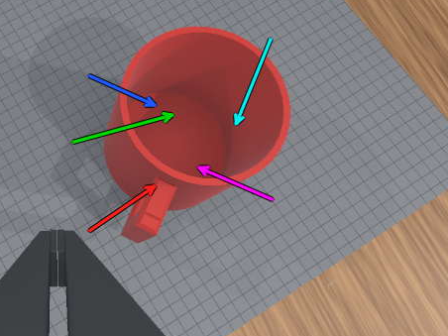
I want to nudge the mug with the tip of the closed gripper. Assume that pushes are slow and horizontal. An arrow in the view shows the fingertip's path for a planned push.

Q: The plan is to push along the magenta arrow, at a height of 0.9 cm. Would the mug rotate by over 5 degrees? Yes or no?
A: No

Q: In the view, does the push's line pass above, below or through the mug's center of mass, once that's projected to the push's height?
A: Through it

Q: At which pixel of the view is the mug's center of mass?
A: (176, 140)
